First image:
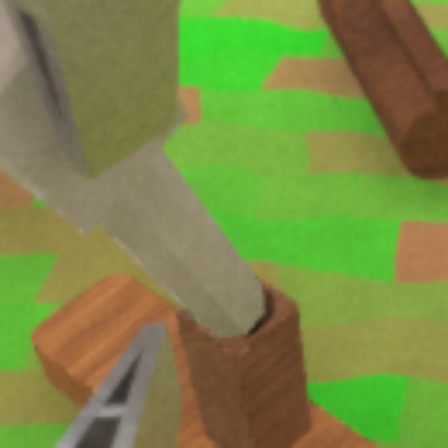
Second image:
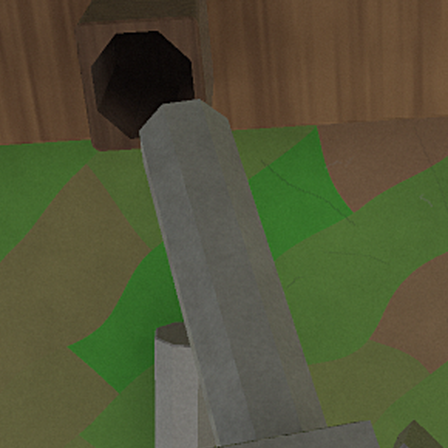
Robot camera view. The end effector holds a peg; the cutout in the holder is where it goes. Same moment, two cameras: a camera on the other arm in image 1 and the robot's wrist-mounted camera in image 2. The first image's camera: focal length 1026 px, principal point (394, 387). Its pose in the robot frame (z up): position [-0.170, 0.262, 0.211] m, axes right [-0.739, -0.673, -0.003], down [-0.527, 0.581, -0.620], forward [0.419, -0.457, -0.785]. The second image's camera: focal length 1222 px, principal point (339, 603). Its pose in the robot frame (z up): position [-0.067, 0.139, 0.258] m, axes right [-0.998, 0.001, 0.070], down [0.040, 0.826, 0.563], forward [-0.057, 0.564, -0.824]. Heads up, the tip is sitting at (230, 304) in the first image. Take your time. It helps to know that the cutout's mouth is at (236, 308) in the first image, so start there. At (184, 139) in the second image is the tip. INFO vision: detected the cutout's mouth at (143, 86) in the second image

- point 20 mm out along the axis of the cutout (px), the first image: (223, 235)
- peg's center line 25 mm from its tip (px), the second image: (217, 251)
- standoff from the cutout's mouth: 10.0 mm
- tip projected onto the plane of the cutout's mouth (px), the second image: (186, 123)
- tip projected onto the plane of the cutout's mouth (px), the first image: (236, 338)
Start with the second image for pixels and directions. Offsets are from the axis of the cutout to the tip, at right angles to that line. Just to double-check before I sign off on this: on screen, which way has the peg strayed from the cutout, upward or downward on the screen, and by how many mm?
Downward, 5.5 mm
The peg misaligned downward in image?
Yes
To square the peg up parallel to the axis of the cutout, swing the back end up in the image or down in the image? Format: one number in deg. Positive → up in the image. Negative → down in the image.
+22
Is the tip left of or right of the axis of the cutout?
right
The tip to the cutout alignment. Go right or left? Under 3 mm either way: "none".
left
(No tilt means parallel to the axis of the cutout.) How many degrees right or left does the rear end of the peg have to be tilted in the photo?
11° left.
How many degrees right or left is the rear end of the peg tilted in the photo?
11° right.
